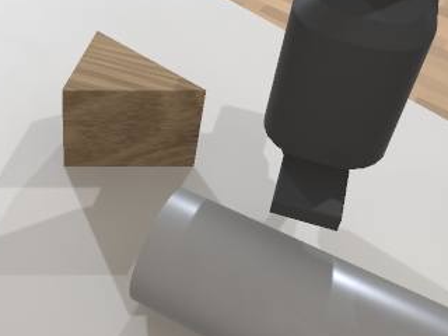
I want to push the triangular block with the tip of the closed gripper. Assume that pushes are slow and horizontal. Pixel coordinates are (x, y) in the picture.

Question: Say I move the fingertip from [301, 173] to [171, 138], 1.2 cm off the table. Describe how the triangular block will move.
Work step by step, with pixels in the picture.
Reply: In the picture, it goes mostly left.
The center of mass is at [119, 109]. Projected to the push's height, it's at [118, 124].
The push's line passes through the center of mass.
Pushing left, through the center of mass, slides it with almost no turn.
Answer: It slides along with almost no turn.
